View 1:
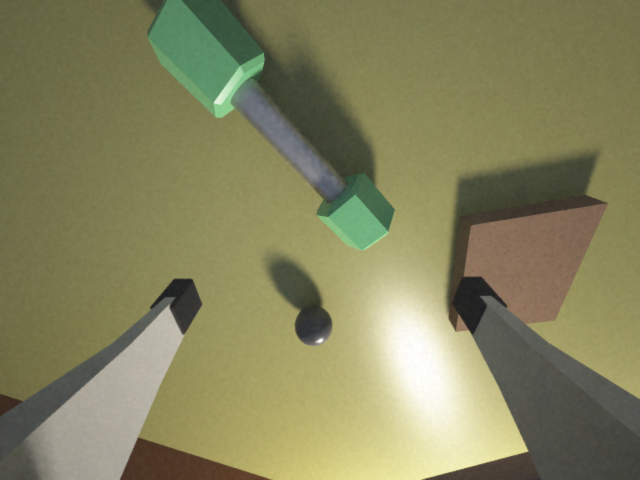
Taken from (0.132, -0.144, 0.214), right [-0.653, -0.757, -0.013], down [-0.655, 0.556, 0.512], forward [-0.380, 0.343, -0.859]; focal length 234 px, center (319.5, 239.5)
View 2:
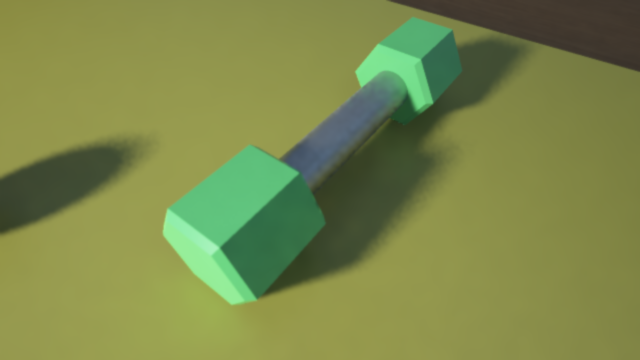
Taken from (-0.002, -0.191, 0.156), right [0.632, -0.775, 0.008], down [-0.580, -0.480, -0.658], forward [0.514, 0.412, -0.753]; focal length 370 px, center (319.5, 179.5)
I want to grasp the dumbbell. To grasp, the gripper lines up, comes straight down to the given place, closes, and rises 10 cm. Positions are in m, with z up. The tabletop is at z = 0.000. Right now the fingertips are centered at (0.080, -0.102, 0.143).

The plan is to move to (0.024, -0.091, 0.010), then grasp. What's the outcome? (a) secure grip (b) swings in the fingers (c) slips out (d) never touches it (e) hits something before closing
c

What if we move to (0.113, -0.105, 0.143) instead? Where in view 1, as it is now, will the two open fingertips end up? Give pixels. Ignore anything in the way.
(126, 235) and (424, 232)

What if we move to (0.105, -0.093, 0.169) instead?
(66, 323) and (434, 322)

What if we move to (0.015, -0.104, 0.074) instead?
(313, 275) and (452, 274)

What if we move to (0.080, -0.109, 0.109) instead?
(236, 239) and (438, 237)
